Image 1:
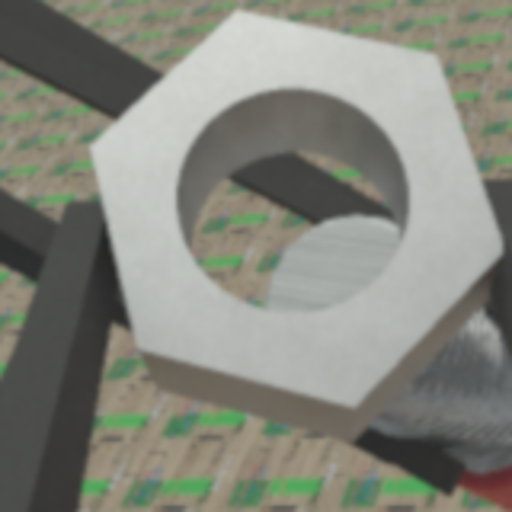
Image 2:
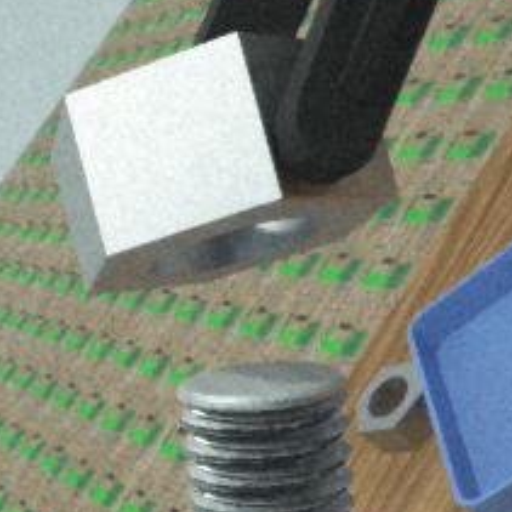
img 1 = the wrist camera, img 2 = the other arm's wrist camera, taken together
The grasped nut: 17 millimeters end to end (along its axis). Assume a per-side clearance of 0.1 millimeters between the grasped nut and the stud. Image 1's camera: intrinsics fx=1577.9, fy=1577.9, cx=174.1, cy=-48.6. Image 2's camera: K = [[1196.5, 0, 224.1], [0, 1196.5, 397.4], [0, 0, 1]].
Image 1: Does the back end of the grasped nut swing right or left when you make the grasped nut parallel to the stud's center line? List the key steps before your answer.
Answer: Leading end at (295, 252)
10 mm back along its center line: (293, 220)
If it were straight, that would be at (256, 224)
The difference has a component of 34.8 px right
At about 10.36 px/mm, that's 34.8 / 10.36 = 3.4 mm
Its back end leans asin(3.4 / 10) = 20° that way, so its leading end points left
=> Left
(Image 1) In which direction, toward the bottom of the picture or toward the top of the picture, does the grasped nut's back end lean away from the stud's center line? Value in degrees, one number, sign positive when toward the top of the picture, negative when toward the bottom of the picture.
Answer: 0
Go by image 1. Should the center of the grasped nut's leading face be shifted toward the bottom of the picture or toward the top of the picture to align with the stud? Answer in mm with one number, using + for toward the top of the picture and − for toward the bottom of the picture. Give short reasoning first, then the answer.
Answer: Leading end at (295, 252), stud at (348, 305)
Gap along the axis ≈ 15.0 mm
Pushed straight on, it lands at (346, 288)
Its miss has a component of 17.1 px toward the top of the picture
Scale that way ≈ 9.58 px/mm
Offset = 17.1 / 9.58 = 1.8 mm
=> -1.8
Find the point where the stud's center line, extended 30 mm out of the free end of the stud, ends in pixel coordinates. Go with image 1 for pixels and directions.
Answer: (237, 228)
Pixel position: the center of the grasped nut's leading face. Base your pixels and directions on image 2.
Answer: (237, 247)
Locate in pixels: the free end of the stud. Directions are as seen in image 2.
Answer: (260, 377)
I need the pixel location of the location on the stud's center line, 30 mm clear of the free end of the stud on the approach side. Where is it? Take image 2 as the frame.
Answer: (240, 106)
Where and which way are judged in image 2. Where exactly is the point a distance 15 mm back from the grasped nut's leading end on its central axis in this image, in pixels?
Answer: (202, 118)
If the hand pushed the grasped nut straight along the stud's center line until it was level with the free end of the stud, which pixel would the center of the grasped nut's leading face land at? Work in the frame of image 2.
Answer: (248, 380)
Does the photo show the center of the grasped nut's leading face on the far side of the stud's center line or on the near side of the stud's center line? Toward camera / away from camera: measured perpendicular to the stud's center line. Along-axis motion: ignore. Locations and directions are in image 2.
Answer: Near side
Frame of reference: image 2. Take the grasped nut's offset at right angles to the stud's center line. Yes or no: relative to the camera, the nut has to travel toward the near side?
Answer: No
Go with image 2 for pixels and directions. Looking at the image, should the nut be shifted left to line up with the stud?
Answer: No
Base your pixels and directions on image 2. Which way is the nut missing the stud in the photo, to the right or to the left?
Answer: It's missing it to the left.
